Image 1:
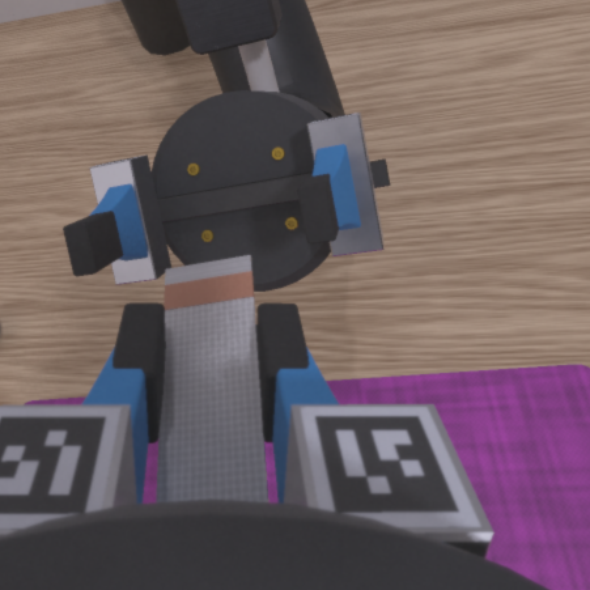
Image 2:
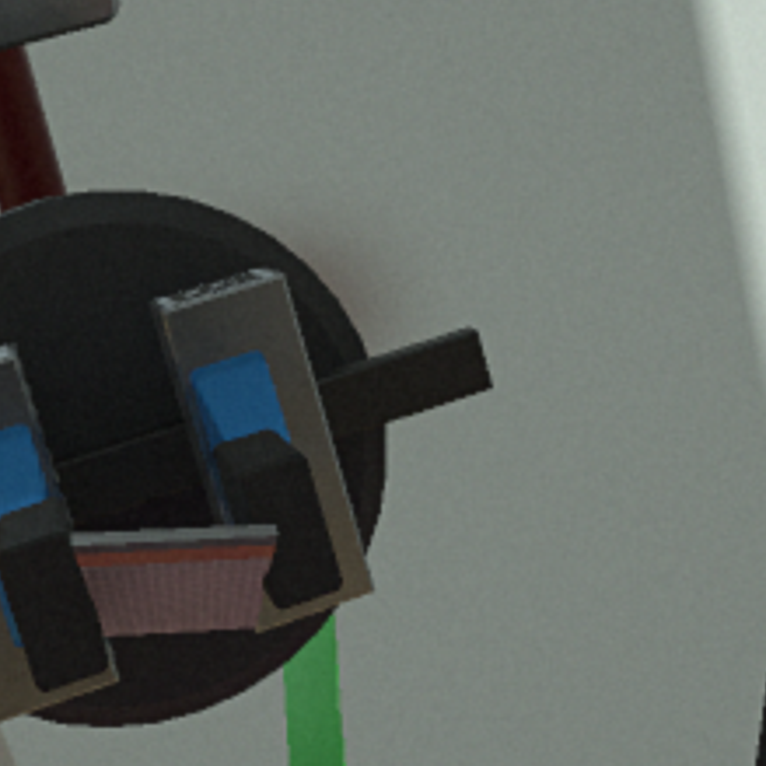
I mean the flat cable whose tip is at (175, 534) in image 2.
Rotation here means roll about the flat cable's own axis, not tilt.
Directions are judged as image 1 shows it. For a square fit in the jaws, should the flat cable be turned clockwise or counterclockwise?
Clockwise
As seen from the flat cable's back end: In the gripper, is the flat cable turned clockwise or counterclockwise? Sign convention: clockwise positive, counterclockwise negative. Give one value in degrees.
-16
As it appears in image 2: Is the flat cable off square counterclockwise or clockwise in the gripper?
Clockwise
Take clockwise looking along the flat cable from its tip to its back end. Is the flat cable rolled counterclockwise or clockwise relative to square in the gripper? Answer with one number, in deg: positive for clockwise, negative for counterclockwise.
+16
